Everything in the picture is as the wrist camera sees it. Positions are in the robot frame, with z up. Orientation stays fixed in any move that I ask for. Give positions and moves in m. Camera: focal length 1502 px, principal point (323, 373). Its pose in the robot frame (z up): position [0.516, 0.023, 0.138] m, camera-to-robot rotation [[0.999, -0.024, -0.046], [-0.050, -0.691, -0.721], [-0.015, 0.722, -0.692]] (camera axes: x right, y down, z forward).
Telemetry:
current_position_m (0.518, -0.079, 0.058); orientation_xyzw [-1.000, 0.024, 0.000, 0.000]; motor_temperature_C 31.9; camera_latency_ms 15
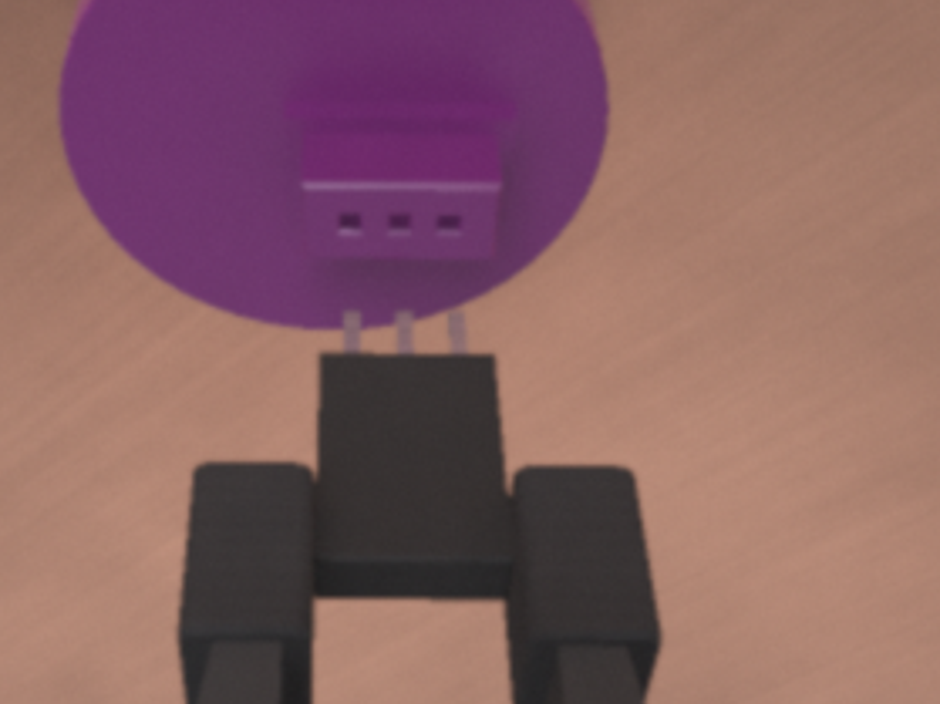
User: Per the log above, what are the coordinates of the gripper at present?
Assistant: (0.518, -0.079, 0.058)

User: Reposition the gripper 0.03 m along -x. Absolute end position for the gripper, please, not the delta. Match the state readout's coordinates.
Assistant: (0.488, -0.079, 0.058)

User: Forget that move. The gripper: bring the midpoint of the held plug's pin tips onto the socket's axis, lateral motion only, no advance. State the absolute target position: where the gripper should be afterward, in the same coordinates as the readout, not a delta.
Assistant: (0.518, -0.079, 0.058)
